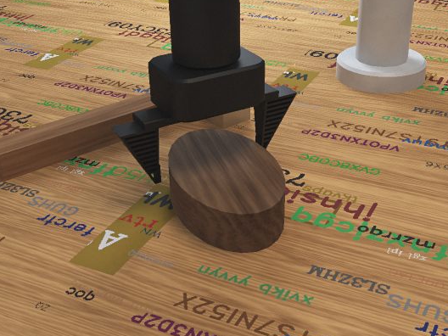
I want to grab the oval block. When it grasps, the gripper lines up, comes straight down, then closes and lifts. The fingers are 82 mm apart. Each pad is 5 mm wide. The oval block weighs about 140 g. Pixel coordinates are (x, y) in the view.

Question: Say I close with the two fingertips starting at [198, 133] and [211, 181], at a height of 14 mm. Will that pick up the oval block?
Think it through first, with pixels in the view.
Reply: Way in: a finger hits the oval block at [207, 163].
Answer: No
